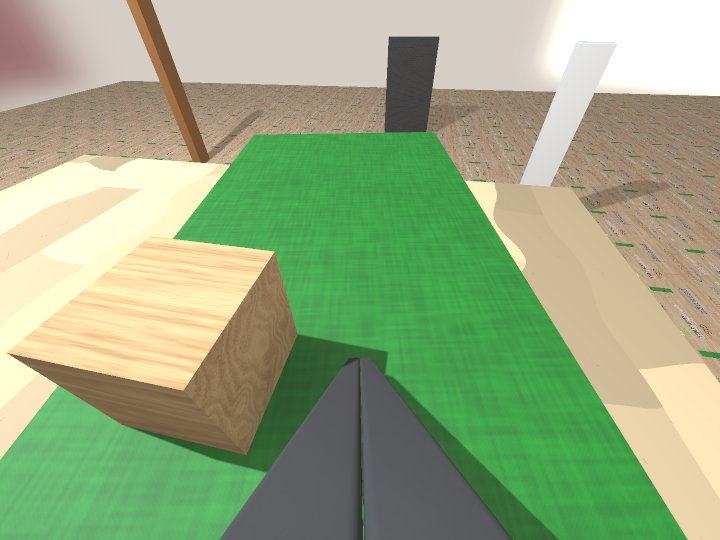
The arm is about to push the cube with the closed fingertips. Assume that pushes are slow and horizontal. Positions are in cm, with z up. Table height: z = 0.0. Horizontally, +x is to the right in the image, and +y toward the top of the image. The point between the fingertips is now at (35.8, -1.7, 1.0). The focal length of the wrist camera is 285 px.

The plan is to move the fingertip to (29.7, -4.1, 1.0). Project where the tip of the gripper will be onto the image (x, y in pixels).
(219, 415)

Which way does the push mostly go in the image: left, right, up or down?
left

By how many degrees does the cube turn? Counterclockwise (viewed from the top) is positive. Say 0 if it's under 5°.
-27

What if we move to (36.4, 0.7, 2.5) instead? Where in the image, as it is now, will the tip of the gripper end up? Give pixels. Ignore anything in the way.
(371, 307)

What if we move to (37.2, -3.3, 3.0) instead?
(395, 375)

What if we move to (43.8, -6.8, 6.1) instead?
(690, 451)

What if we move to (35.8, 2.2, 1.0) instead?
(359, 303)

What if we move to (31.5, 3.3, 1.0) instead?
(291, 290)
